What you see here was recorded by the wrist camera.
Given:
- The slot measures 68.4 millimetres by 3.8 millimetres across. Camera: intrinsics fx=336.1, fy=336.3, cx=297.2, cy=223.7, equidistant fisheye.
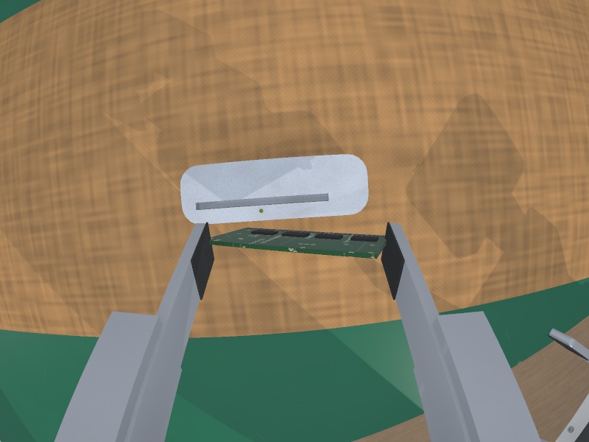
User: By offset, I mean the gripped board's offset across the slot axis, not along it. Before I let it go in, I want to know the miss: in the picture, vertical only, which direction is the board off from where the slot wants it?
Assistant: Down

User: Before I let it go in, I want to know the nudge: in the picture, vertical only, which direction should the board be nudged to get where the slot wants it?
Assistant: Up

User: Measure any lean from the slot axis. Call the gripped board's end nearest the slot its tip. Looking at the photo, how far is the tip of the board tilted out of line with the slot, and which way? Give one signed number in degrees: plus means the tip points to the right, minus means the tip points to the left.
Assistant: 21.4°

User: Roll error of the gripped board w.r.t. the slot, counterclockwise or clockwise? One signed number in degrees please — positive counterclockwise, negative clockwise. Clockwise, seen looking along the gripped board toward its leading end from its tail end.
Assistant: -3.7

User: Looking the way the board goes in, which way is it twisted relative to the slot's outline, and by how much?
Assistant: Clockwise, 3.7°
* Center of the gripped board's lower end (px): (312, 233)
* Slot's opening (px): (260, 201)
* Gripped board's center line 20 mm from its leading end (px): (295, 241)
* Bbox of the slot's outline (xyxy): [195, 193, 328, 210]
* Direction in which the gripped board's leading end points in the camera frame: [0.37, -0.13, 0.92]
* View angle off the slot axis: 7.2°

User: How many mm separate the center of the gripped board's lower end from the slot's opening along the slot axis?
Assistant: Unclear when looking along the axis: probably 10 to 28 mm. A look from the side would settle it.
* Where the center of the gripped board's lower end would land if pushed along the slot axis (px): (310, 226)
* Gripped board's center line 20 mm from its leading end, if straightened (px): (315, 241)
